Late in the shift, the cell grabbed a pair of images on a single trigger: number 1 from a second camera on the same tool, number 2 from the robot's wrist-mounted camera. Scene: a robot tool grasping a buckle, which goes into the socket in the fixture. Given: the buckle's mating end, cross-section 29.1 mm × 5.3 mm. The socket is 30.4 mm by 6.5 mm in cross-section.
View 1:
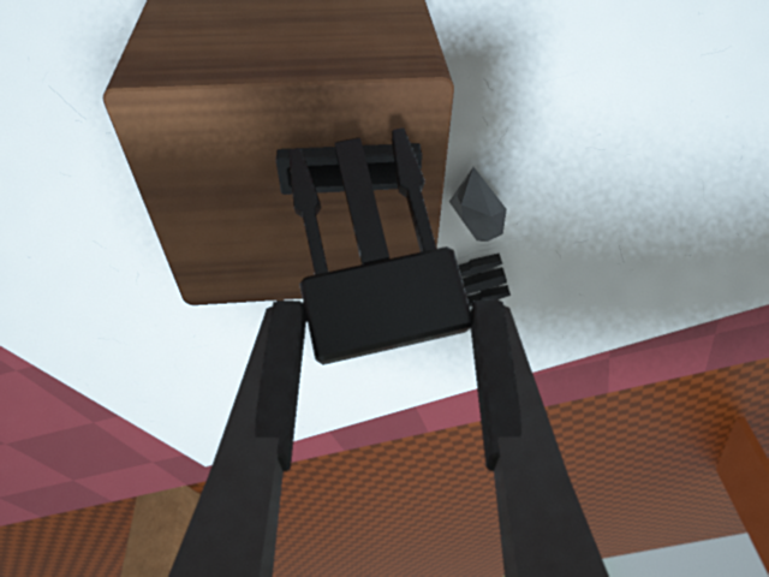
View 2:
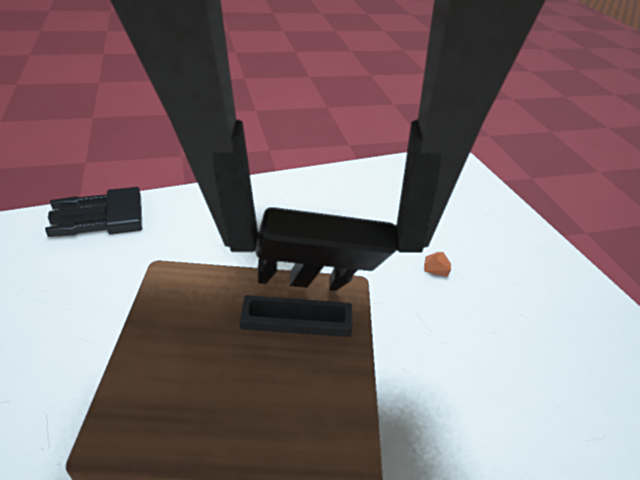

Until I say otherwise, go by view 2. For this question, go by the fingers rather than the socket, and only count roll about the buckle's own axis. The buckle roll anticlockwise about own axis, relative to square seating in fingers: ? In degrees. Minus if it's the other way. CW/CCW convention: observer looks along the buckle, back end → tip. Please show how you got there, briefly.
Across its tip, its midline runs from (258, 275) to (337, 283)
Square in the fingers, that would run from (258, 277) to (337, 282)
So it's rolled about 2° clockwise
Final answer: -2
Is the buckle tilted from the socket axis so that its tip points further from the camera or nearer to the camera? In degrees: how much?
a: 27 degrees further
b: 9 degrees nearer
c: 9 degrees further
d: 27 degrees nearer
a
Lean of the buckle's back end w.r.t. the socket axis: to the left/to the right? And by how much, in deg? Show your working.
Tip at (298, 279)
30 mm back along its center line: (318, 251)
If it were straight, that would be at (304, 207)
The difference has a component of 16.7 px to the right
At about 3.63 px/mm, that's 16.7 / 3.63 = 4.6 mm
Its back end leans asin(4.6 / 30) = 9° that way, so its tip points to the left
Final answer: right, 9 degrees
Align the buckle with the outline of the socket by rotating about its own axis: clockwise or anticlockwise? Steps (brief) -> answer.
Across its tip, its midline runs from (258, 275) to (337, 283)
Matched to the socket, that would run from (258, 273) to (337, 285)
So it's rolled about 3° anticlockwise
Final answer: clockwise
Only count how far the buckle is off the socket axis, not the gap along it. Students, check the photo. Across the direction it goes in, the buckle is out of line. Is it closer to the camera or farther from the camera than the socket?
Farther
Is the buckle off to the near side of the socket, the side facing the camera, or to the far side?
far
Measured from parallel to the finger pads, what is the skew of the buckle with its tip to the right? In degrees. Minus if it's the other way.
-13
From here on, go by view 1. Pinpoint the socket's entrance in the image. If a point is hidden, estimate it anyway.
(350, 174)
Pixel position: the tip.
(347, 144)
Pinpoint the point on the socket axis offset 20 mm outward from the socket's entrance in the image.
(355, 231)
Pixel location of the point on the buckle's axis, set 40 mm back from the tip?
(388, 314)
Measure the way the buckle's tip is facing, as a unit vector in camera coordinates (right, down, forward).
[-0.23, -0.94, 0.23]
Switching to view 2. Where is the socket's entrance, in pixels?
(297, 311)
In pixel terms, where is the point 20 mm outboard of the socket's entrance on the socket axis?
(301, 266)
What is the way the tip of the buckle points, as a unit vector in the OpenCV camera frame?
[-0.22, 0.34, 0.91]
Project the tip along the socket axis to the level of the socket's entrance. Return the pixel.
(298, 285)
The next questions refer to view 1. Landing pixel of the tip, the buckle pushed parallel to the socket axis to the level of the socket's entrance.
(346, 136)
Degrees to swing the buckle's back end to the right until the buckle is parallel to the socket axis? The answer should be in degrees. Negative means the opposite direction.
-8
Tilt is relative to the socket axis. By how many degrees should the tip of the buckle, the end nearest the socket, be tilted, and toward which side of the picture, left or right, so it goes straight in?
8° to the right
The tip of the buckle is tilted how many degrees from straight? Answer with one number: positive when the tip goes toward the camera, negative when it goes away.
+27°
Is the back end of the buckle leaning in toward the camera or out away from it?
away
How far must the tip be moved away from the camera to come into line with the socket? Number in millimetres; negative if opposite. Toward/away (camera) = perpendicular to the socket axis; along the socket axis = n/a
10.7
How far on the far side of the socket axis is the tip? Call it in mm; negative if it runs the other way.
-10.7
